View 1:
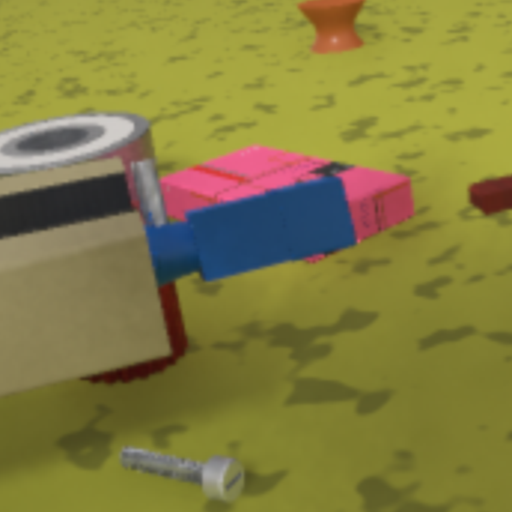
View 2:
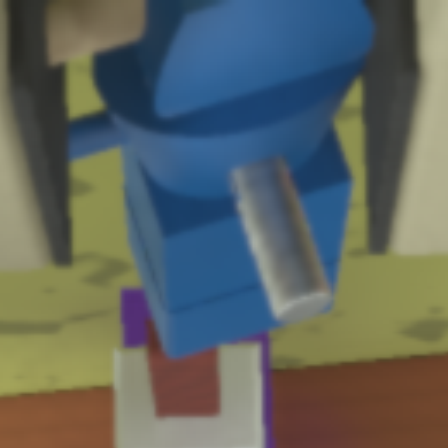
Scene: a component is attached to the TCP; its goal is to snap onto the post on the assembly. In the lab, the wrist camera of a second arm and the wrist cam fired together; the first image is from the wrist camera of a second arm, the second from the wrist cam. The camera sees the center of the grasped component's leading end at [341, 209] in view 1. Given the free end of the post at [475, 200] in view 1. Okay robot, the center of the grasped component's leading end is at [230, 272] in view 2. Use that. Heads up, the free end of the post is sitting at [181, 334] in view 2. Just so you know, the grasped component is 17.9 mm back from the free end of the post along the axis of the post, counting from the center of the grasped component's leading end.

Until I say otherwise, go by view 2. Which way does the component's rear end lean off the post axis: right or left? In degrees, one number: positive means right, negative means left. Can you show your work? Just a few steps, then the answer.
Leading end at [230, 272]
30 mm back along its center line: [237, 58]
If it were straight, that would be at [225, 76]
The difference has a component of 12.2 px right
At about 19.1 px/mm, that's 12.2 / 19.1 = 0.6 mm
Its rear end leans asin(0.6 / 30) = 1° that way, so its leading end points left
=> +1
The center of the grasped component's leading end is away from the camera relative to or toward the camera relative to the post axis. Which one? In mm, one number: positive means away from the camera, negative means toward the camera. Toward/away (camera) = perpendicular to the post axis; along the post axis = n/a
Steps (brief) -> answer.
View 2: leading end at [230, 272], post at [181, 334]
View 1: leading end at [341, 209], post at [475, 200]
Let g be the gap along the axis, d the offset away from view 2's camera, and s the offset to the right in view 2
s ≈ 3.7 mm
In view 2 it looks 3.7 mm out along the axis: 0.31 g + 0.95 d - 0.04 s = 3.7
In view 1 it looks 17.8 mm out along the axis: 0.94 g + 0.11 d + 0.32 s = 17.8
Solving: g = 17.9 mm, d = -1.8 mm
=> -1.8
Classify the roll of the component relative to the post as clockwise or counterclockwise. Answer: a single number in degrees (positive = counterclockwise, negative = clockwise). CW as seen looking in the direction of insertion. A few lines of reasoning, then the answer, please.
Across its leading end, its midline runs from [146, 298] to [314, 246]
Matched to the post, that would run from [142, 275] to [318, 270]
So it's rolled about 16° counterclockwise
=> +16
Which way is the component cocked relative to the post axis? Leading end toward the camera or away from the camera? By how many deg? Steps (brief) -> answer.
Leading end at [230, 272]
30 mm back along its center line: [237, 58]
If it were straight, that would be at [225, 76]
The difference has a component of 18.1 px away from the camera
At about 18.49 px/mm, that's 18.1 / 18.49 = 1.0 mm
Its rear end leans asin(1.0 / 30) = 2° that way, so its leading end points toward the camera
=> toward, 2°
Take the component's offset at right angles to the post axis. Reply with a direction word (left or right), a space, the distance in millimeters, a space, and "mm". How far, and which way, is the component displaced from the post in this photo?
right 3.7 mm
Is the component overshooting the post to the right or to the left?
right
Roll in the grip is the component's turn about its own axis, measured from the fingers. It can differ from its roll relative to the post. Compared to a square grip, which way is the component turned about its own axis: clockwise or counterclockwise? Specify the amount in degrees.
counterclockwise, 16°
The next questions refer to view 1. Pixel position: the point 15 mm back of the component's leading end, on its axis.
[233, 236]
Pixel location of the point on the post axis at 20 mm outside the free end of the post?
[335, 232]
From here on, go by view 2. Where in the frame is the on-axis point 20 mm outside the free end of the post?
[172, 239]
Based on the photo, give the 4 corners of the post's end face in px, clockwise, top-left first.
[151, 322], [211, 320], [212, 347], [151, 349]
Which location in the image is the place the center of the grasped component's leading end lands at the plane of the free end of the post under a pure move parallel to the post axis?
[232, 354]
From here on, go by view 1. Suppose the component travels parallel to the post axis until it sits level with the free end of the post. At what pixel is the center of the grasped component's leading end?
[463, 181]
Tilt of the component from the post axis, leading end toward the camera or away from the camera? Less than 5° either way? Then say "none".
none
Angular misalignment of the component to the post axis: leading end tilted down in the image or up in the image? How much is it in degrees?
up, 1°
